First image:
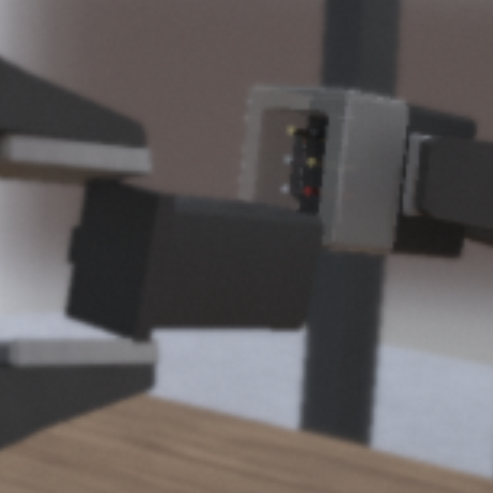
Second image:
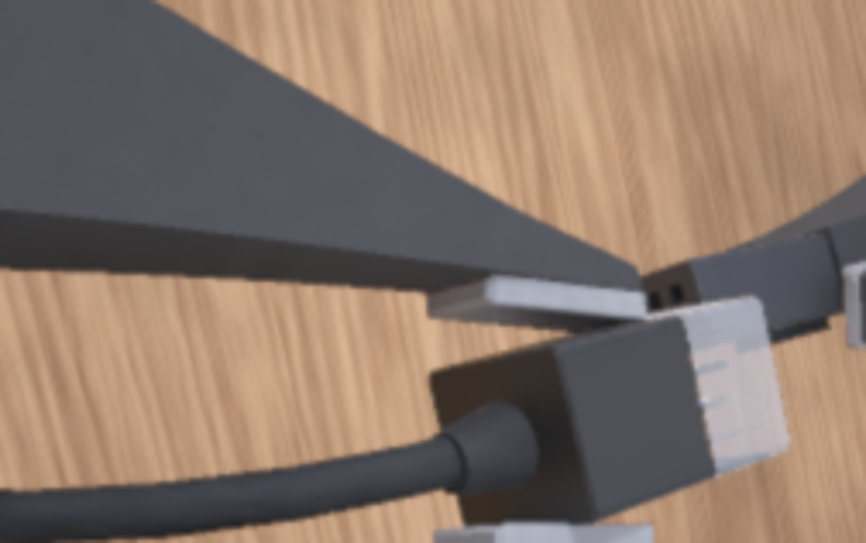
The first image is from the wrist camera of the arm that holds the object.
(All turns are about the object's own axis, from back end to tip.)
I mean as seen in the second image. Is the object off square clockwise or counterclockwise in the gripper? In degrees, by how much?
counterclockwise, 17°
